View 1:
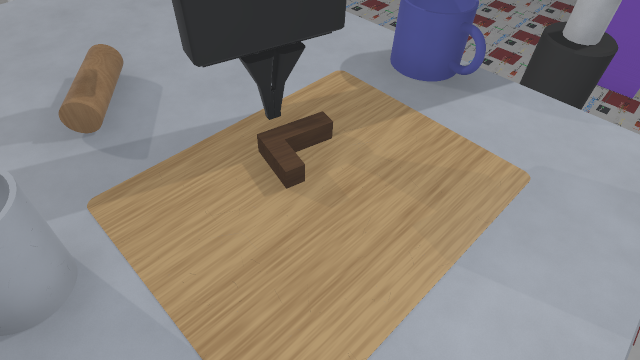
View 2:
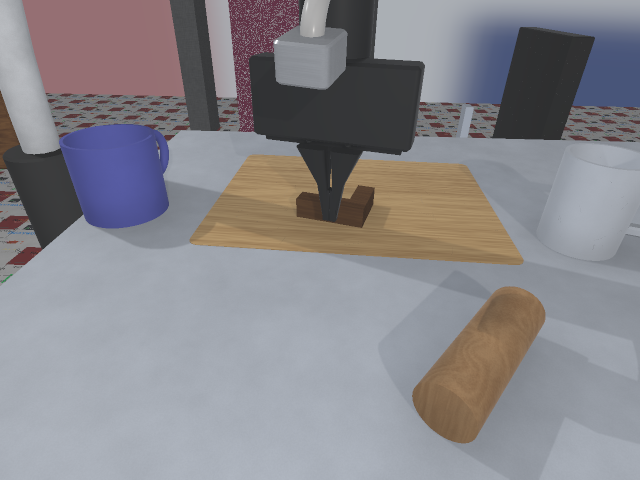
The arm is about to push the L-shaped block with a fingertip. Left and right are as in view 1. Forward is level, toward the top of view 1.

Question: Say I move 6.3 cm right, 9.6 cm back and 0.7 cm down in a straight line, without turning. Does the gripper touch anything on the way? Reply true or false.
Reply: true
